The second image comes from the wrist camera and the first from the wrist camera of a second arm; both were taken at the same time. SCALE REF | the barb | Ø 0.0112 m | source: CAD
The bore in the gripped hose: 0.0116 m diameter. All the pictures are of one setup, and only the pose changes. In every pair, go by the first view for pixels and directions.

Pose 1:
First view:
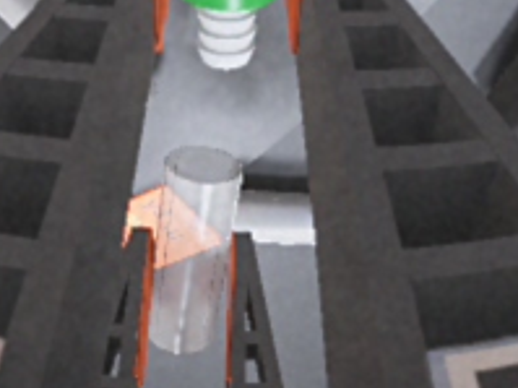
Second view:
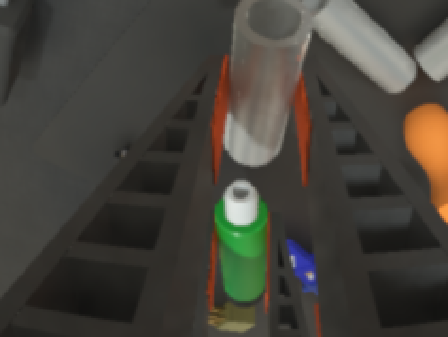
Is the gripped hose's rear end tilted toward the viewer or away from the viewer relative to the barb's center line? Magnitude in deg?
7 deg toward
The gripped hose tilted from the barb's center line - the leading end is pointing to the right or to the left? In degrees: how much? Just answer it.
5 deg right
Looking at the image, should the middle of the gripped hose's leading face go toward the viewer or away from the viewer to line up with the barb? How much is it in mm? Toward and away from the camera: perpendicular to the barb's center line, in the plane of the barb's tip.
0.9 mm toward

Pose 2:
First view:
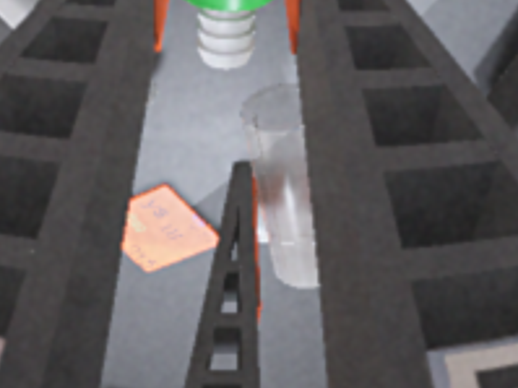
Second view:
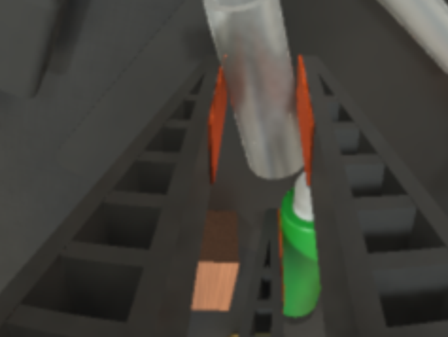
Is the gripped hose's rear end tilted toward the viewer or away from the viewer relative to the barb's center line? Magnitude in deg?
5 deg away
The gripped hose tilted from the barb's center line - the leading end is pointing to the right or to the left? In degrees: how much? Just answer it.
11 deg left

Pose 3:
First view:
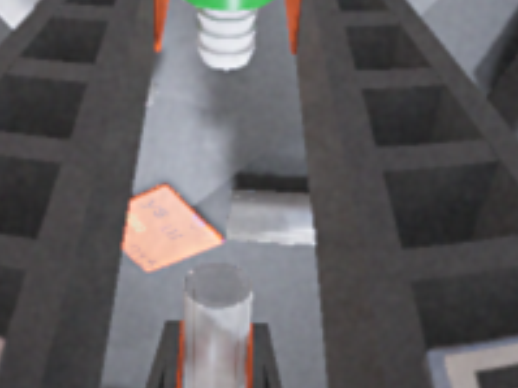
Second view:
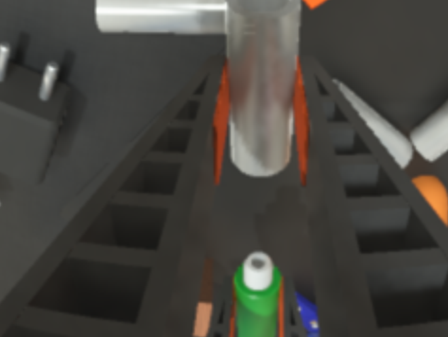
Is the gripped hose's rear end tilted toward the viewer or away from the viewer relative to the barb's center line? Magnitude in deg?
0 deg
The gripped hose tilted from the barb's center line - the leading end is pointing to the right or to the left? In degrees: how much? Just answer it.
0 deg
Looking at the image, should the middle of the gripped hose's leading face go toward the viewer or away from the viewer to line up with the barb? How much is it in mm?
0.0 mm

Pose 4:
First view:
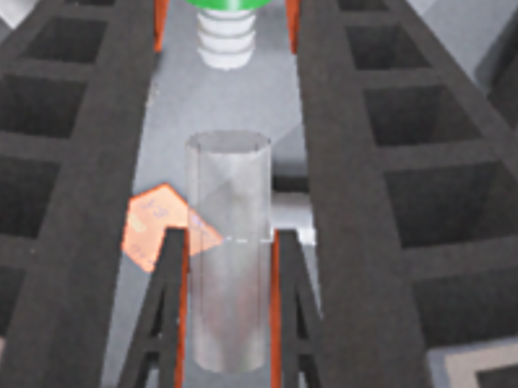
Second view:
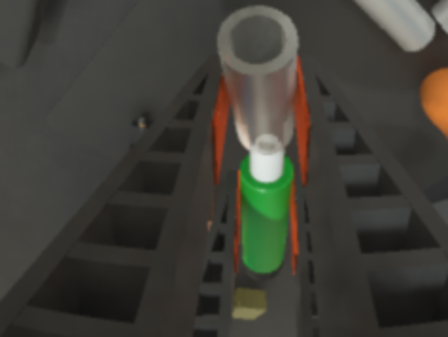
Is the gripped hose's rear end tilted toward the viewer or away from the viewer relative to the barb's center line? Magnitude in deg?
18 deg toward
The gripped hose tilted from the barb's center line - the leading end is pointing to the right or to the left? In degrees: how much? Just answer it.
3 deg left
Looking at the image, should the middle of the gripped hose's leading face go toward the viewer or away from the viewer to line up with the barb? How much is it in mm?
6.0 mm away

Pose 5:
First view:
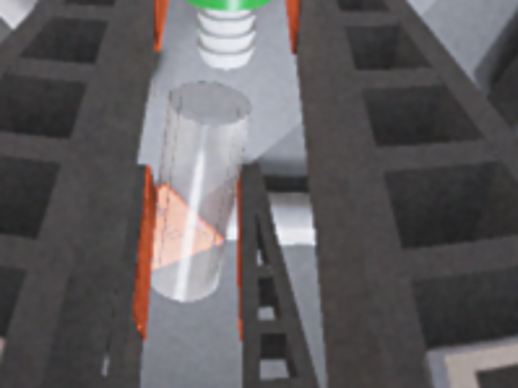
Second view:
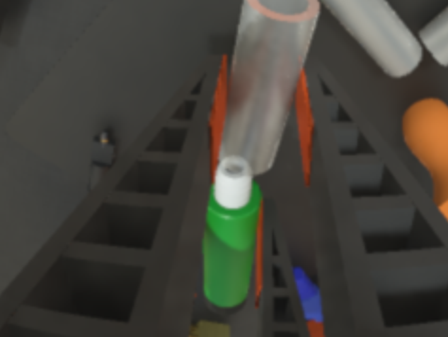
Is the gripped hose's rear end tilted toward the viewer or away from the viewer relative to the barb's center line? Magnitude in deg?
0 deg
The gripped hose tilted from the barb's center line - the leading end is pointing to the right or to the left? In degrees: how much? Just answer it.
6 deg right
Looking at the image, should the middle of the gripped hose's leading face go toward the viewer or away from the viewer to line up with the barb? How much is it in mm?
2.0 mm away
